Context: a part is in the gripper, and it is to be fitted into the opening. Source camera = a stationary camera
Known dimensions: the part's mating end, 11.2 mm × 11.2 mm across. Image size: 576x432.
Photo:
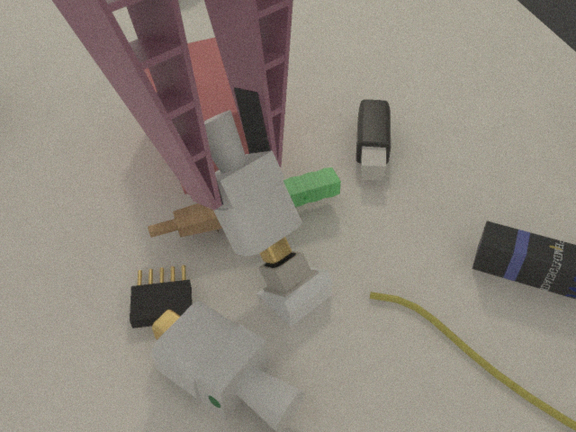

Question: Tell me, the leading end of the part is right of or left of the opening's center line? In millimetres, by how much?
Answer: 0 mm

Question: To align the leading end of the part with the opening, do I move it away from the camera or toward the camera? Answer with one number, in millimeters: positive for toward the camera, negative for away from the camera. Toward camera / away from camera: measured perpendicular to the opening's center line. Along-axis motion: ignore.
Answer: 0

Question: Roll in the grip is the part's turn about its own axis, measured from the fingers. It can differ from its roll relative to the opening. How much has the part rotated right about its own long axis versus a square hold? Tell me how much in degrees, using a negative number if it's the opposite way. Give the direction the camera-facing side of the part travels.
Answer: -6.8
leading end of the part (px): [277, 256]
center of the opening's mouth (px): [280, 259]
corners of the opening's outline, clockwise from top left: [263, 265], [283, 251], [297, 253], [276, 268]
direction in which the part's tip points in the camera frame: [0.41, 0.87, 0.28]
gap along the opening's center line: 2 mm
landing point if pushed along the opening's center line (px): [279, 260]
